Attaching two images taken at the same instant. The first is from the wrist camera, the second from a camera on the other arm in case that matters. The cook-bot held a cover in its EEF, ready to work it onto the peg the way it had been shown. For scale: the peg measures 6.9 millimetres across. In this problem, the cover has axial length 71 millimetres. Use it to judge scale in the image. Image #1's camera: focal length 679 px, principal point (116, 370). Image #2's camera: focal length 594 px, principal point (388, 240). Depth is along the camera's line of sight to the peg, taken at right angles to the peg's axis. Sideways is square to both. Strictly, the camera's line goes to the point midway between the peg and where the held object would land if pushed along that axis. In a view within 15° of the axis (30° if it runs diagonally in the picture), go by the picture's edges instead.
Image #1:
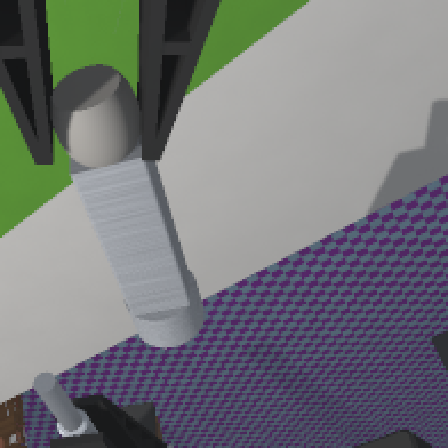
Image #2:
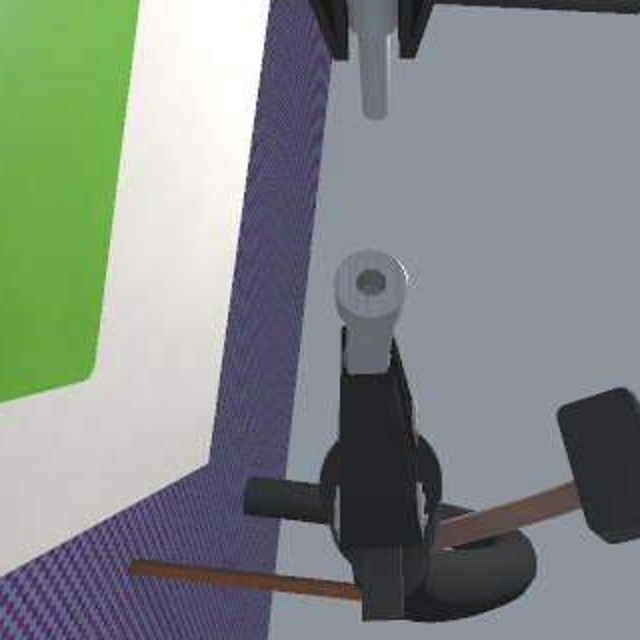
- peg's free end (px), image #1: (44, 382)
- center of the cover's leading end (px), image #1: (170, 319)
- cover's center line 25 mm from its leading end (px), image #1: (147, 256)
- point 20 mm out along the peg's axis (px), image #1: (19, 347)
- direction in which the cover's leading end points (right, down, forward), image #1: [0.28, 0.53, 0.80]
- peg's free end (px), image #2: (376, 110)
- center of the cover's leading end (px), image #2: (371, 282)
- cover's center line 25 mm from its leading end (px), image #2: (369, 317)
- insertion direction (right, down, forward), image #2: [0.00, -0.49, -0.87]
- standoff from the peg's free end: 17.3 mm
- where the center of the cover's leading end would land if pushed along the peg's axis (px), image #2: (369, 249)
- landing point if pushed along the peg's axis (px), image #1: (181, 352)
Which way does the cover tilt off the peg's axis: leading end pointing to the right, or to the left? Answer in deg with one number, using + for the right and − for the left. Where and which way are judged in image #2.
3
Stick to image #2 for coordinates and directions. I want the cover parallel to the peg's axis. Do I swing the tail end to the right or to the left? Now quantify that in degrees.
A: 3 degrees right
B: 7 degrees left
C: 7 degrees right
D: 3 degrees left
A
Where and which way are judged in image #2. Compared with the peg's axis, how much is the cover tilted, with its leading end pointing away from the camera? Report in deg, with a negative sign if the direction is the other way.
-2
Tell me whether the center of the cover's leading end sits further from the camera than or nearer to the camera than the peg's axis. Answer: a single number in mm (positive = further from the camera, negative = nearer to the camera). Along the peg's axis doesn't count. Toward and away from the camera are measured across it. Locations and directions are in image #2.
-41.0
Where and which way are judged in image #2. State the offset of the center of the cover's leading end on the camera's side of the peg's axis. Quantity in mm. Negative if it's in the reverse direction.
41.0
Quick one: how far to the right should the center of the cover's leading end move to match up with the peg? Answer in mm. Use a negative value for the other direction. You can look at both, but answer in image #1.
-39.2
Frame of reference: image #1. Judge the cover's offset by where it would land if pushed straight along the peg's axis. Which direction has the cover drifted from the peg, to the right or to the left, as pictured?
It has drifted to the right.
